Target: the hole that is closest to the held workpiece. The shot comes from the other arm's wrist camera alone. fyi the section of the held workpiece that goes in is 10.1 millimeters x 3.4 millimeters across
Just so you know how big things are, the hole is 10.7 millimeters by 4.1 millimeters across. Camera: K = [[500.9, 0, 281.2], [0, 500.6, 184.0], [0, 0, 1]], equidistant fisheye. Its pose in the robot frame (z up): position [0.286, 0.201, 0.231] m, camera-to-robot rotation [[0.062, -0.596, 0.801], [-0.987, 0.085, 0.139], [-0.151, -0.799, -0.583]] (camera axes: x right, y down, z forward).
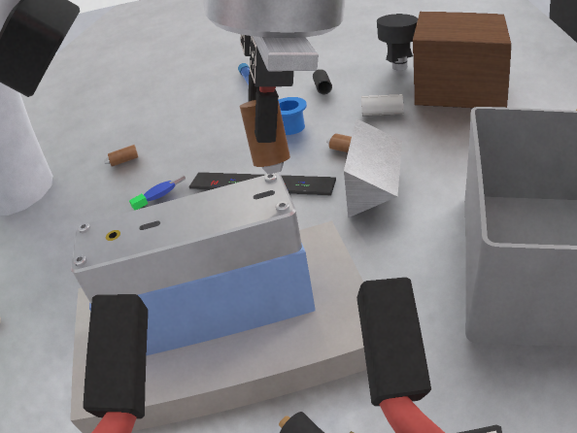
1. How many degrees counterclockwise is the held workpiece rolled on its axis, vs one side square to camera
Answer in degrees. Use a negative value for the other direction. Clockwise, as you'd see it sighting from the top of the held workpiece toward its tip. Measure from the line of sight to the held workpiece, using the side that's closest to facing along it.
3
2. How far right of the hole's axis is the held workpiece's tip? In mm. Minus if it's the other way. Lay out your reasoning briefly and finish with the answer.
Tip at (274, 172), hole at (264, 194)
Gap along the axis ≈ 13.4 mm
Pushed straight in, it lands at (279, 195)
Its miss has a component of 14.5 px right
Scale that way ≈ 2.14 px/mm
Offset = 14.5 / 2.14 = 6.8 mm
Final answer: 6.8
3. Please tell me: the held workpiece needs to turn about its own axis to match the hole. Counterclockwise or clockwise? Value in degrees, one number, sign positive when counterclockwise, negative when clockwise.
3
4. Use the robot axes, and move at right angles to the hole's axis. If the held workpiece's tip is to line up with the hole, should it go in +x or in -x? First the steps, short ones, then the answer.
Move right ≈ -6.8 mm, along [0.20, -0.98, 0.00]
Move away from the camera ≈ 3.0 mm, along [0.98, 0.20, 0.00]
x: -6.8 × 0.2 + 3.0 × 0.98 = 1.6 mm
Final answer: +x
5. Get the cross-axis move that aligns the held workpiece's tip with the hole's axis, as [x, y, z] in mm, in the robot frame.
[1.6, 7.2, 0.0]
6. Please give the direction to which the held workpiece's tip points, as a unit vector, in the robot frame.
[-0.23, -0.07, -0.97]
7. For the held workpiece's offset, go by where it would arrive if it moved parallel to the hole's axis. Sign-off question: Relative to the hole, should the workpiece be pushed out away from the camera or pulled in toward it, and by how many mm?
Out away from the camera, 3.0 mm
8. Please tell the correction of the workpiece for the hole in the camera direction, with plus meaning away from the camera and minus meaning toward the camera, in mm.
+3.0 mm
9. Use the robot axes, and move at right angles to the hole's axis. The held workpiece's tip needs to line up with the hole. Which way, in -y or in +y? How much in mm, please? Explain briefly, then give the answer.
Move right ≈ -6.8 mm, along [0.20, -0.98, 0.00]
Move away from the camera ≈ 3.0 mm, along [0.98, 0.20, 0.00]
y: -6.8 × -0.98 + 3.0 × 0.2 = 7.3 mm
Final answer: 7.3 mm +y
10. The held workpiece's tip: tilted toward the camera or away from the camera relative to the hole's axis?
toward
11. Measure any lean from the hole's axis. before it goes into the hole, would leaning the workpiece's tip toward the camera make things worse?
yes
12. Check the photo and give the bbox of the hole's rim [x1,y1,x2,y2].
[252, 190, 275, 199]
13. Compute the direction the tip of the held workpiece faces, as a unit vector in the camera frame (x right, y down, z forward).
[0.20, 0.90, 0.38]
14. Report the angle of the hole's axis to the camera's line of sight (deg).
54
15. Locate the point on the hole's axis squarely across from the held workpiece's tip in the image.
(258, 171)
